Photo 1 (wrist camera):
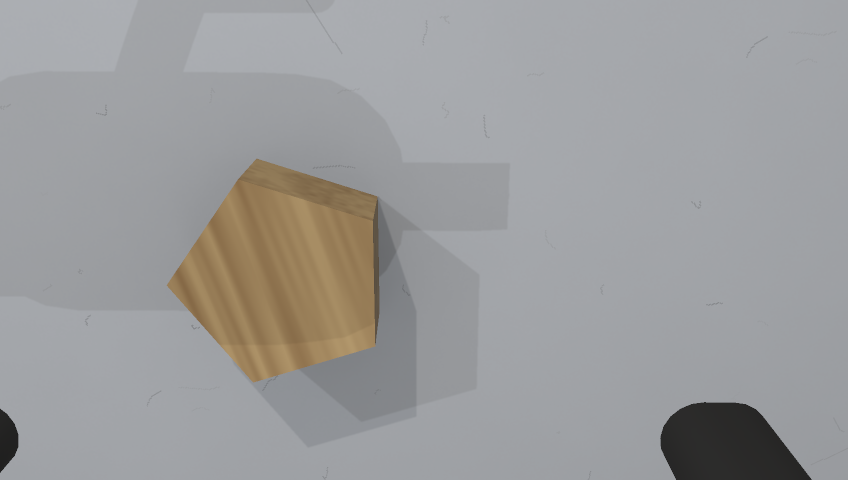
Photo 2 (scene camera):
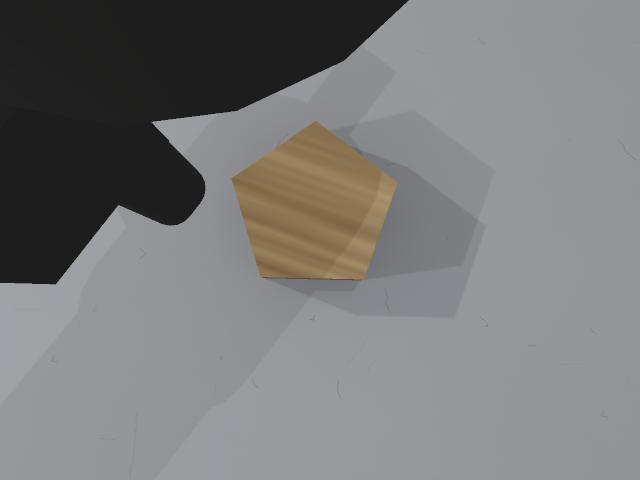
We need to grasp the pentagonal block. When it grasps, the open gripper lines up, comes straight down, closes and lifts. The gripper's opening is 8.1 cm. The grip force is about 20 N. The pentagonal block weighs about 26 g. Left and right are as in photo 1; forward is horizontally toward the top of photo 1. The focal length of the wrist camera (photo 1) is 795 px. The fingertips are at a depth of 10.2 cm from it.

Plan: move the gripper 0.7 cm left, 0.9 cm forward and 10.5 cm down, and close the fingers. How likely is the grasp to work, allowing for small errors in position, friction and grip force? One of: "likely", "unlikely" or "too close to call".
unlikely

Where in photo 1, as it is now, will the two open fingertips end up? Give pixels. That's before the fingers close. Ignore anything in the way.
[190, 168] and [515, 169]
